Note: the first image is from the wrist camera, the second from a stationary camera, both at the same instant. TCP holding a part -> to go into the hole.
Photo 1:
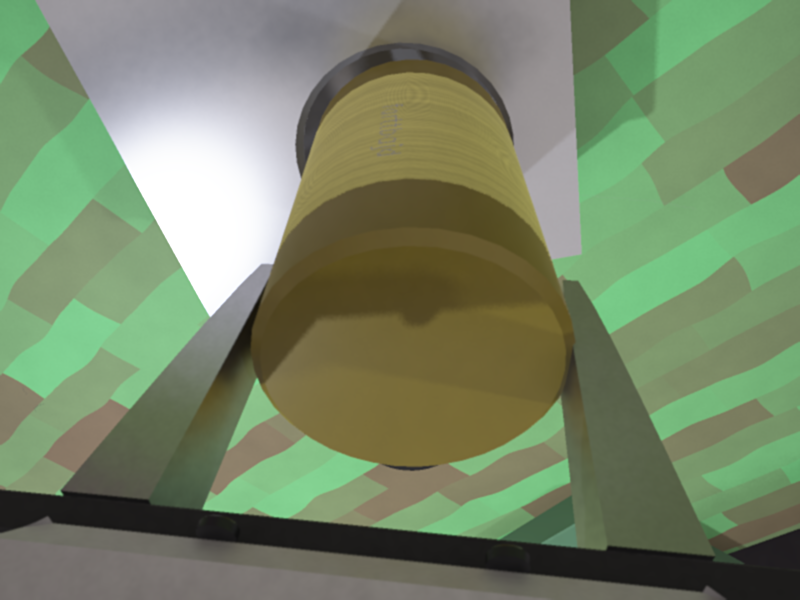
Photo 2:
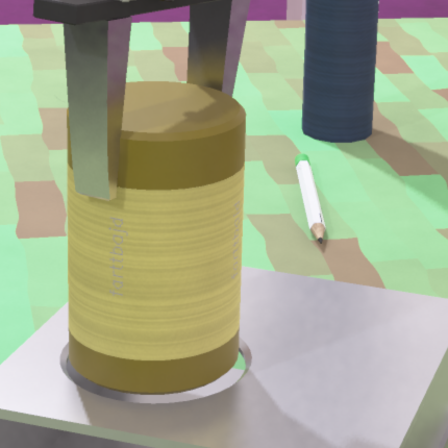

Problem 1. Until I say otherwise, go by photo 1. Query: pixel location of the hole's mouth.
(404, 157)

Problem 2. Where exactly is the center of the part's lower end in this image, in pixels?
(412, 157)

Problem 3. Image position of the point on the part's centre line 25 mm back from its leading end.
(412, 197)

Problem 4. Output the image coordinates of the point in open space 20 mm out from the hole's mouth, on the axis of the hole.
(403, 188)

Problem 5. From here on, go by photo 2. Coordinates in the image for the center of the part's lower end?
(154, 357)

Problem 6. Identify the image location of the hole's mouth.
(156, 356)

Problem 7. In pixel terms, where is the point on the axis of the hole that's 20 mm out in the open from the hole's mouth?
(157, 303)

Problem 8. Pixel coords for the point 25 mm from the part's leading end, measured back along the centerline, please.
(154, 290)

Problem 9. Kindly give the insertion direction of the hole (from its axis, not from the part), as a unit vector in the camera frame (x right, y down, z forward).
[-0.06, 0.94, 0.33]

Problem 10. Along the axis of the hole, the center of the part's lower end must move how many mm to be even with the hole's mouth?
1.0 mm

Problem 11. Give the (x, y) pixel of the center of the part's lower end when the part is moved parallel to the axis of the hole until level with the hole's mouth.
(154, 359)

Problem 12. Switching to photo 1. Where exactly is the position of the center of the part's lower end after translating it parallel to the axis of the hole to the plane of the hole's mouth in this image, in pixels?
(412, 156)

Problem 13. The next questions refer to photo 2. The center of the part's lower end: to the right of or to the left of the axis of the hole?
left

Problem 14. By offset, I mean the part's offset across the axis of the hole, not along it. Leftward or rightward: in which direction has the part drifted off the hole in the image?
Leftward

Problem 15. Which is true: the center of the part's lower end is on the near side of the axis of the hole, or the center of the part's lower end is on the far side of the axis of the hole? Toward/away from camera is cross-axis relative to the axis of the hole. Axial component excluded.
near side

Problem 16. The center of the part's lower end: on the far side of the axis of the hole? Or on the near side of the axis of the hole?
near side
